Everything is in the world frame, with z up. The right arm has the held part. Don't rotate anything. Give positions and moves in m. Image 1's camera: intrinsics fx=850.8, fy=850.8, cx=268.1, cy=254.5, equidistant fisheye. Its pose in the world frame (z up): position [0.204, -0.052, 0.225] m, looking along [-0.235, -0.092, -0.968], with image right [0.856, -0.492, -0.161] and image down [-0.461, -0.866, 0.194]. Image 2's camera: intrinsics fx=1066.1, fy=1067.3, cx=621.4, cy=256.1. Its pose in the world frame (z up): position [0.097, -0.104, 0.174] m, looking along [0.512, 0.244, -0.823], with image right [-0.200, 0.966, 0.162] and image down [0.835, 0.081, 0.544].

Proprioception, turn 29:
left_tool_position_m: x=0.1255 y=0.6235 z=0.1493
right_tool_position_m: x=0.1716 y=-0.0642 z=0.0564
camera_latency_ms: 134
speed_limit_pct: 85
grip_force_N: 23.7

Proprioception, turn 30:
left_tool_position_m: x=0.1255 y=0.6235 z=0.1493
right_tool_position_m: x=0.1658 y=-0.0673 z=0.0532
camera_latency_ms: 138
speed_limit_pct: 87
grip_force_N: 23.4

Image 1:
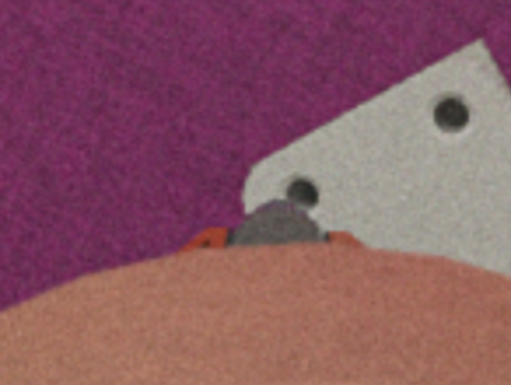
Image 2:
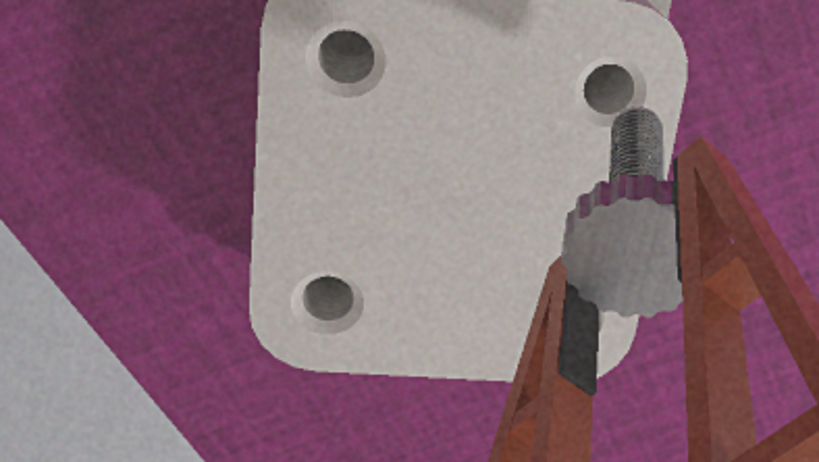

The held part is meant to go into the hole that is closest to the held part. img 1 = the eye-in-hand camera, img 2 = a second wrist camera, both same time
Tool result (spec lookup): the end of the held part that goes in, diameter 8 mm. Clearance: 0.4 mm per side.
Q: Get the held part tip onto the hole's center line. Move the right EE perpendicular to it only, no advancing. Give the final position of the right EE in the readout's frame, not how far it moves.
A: x=0.1661 y=-0.0676 z=0.0532
